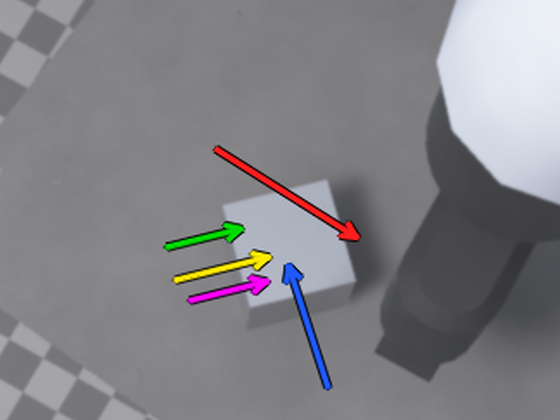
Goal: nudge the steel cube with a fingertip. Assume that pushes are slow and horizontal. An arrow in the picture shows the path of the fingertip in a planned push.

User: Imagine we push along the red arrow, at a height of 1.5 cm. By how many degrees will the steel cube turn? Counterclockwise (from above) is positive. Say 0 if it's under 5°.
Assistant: -41
